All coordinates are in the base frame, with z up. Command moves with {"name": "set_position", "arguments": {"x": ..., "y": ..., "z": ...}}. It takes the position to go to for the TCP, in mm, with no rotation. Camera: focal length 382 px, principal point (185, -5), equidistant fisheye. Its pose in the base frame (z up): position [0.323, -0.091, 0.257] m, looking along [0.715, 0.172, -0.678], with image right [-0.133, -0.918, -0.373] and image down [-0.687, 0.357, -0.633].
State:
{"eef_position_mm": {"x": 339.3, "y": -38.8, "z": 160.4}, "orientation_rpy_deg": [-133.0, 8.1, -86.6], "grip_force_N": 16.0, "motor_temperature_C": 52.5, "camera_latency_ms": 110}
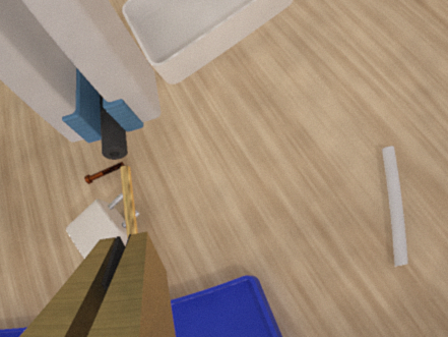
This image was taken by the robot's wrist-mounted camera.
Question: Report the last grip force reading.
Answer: 16.0 N
